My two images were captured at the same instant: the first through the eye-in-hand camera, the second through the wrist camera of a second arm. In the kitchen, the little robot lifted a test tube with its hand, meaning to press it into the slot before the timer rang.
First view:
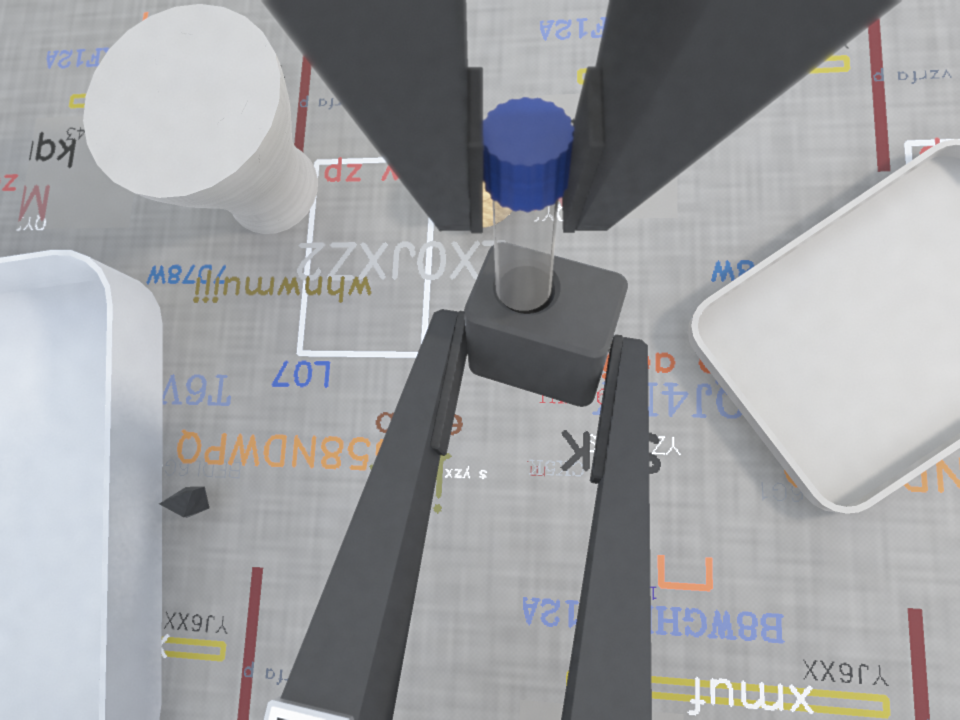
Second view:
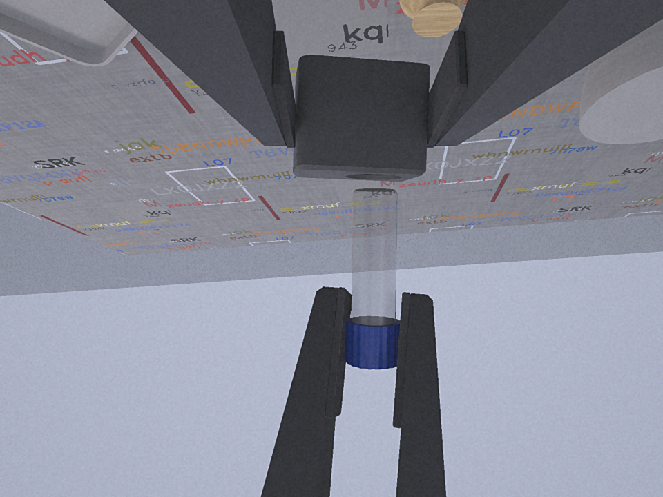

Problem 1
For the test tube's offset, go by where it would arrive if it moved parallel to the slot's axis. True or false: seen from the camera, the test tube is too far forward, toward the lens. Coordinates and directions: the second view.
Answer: True
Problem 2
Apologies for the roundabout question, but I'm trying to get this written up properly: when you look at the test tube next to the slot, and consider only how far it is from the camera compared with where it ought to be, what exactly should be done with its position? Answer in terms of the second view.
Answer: Move it farther from the camera
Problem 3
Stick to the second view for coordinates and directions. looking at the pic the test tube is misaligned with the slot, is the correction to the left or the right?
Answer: to the left
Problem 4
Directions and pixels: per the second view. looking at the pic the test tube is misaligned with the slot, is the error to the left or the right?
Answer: to the right
